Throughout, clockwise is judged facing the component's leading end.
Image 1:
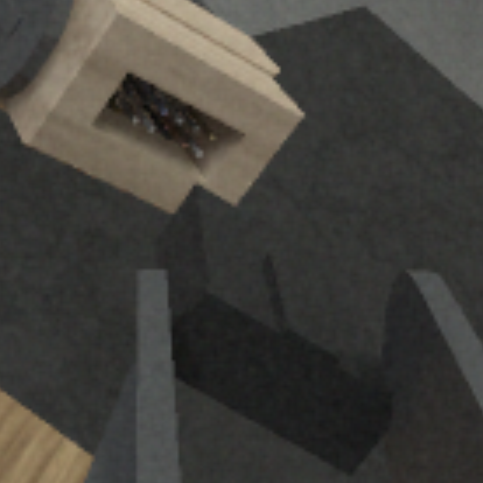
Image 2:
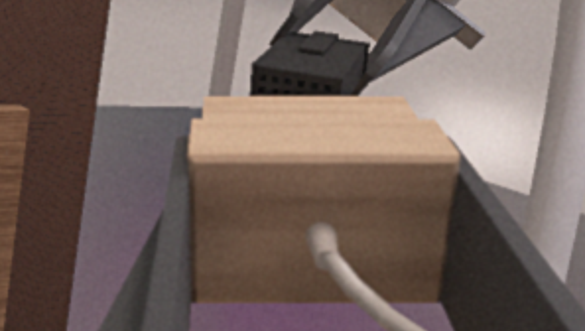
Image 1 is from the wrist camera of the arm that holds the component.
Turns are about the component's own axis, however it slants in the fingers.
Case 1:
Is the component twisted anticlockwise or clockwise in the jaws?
anticlockwise
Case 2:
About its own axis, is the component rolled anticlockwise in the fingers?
yes
